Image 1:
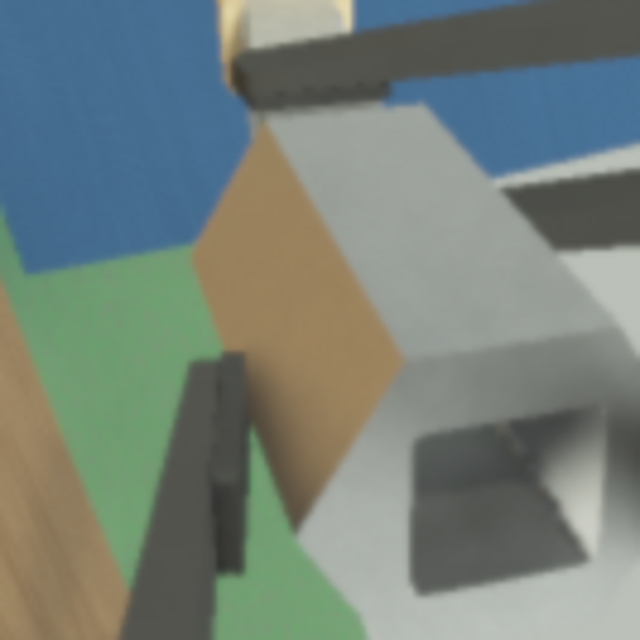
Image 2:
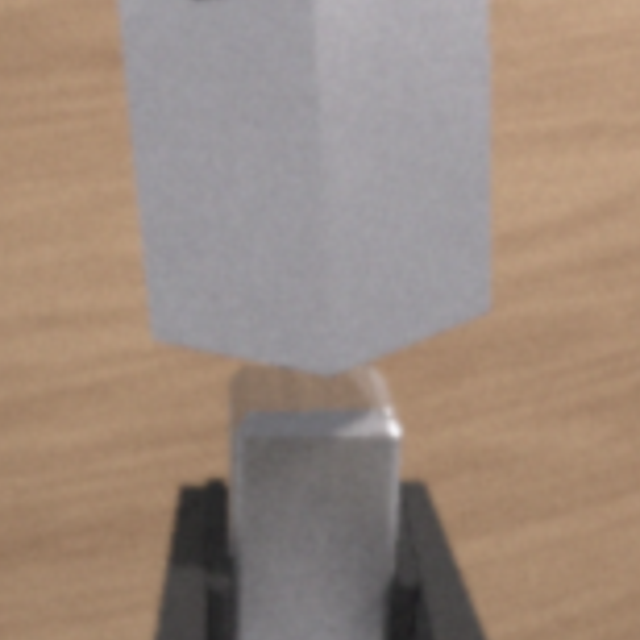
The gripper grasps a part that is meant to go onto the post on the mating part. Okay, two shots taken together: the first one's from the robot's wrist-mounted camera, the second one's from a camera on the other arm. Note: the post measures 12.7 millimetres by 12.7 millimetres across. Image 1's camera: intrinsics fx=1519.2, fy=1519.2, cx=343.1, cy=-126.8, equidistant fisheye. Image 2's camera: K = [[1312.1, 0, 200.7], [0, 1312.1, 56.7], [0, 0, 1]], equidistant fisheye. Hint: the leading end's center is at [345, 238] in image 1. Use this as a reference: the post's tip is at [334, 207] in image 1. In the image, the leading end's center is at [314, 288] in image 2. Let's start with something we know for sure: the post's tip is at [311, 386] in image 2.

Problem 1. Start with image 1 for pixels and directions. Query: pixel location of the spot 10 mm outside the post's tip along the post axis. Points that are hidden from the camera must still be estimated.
[345, 245]
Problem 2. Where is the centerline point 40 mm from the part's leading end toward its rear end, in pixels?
[496, 484]
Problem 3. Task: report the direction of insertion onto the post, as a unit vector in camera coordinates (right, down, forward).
[-0.10, -0.12, 0.99]
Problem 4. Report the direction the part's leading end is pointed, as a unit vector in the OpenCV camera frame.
[-0.25, -0.19, 0.95]
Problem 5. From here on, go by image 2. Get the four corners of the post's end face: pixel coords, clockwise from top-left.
[241, 363], [371, 361], [388, 410], [245, 413]
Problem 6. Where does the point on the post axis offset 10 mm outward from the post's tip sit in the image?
[314, 263]
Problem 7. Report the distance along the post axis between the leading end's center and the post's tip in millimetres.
8.1 mm
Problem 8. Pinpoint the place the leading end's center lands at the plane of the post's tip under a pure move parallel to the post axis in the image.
[311, 387]
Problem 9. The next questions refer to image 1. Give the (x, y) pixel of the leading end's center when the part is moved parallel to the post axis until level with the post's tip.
[336, 207]
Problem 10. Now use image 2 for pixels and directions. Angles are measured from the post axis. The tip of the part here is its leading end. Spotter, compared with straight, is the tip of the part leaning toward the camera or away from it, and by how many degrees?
Away from the camera, 8.9°
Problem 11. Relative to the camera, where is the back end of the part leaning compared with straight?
Toward the camera
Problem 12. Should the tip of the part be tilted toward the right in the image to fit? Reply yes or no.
no
